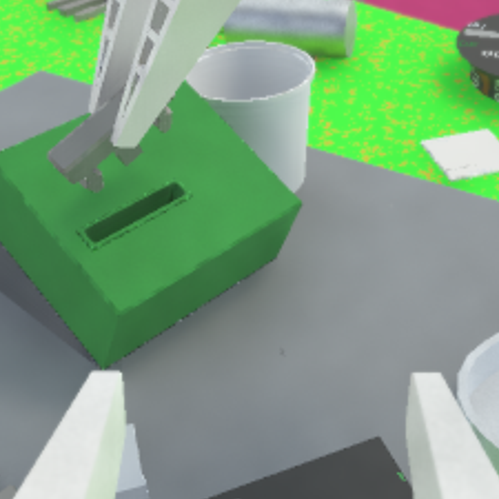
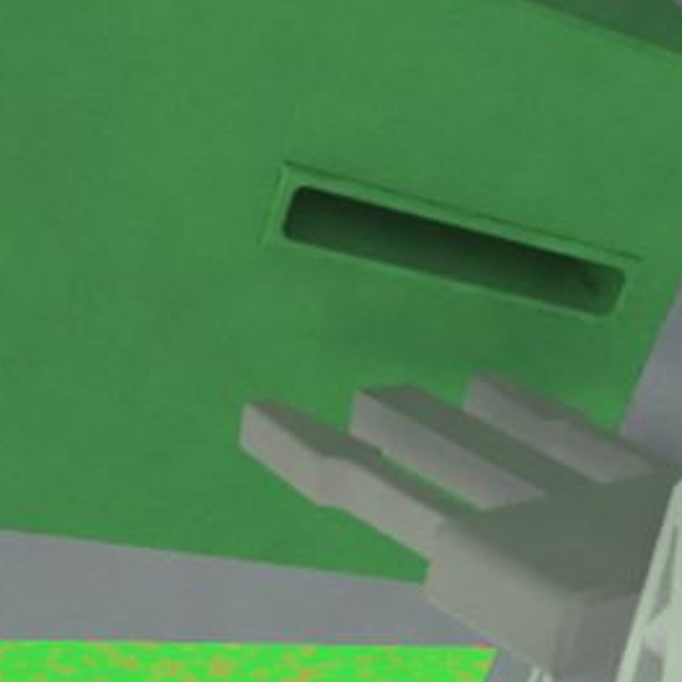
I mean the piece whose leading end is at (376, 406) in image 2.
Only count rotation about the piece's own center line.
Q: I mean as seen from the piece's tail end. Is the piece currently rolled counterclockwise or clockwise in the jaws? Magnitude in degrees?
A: 8 degrees counterclockwise
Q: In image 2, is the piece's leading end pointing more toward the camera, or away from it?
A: away
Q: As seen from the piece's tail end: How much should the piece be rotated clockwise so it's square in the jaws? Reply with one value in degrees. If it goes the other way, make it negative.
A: 8
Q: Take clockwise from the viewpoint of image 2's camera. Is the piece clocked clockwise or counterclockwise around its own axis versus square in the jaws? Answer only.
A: counterclockwise
